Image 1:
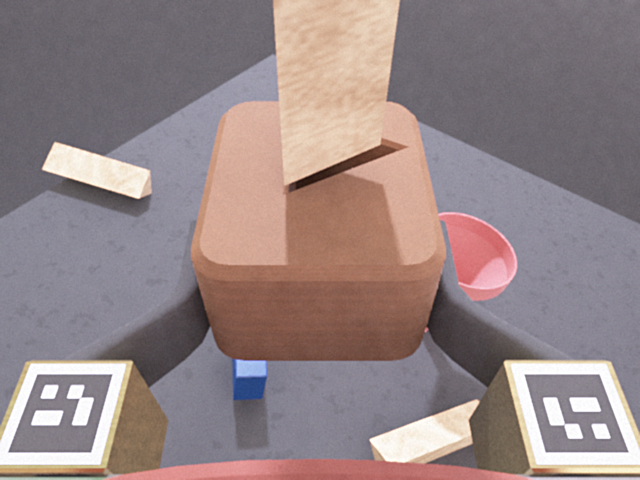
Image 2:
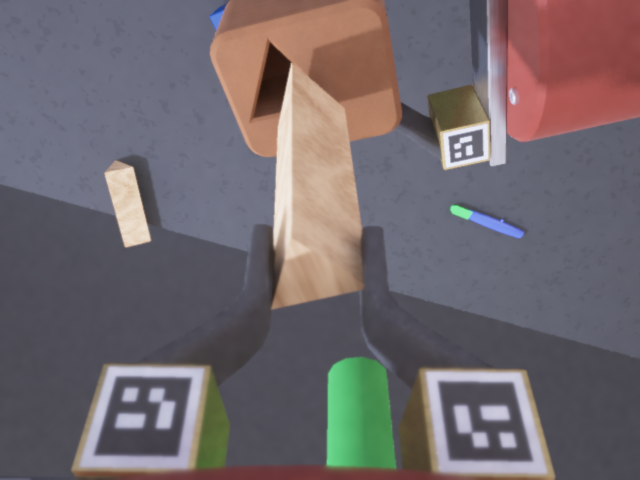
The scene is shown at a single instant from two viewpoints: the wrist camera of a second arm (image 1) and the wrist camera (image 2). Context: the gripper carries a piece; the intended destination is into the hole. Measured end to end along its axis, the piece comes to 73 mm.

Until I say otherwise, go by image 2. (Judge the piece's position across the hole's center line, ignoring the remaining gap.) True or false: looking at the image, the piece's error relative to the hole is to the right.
True

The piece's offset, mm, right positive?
6.3 mm

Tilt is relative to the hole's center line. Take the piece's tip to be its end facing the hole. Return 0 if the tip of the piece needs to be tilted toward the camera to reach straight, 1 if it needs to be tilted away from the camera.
0

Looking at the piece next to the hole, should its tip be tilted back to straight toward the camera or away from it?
Its tip should be tilted back toward the camera.

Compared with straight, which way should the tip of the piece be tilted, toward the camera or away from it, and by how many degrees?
Toward the camera, 1.7°

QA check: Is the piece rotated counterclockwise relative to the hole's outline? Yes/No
Yes

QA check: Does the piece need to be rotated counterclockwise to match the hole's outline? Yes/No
No

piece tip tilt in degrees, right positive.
-2.8
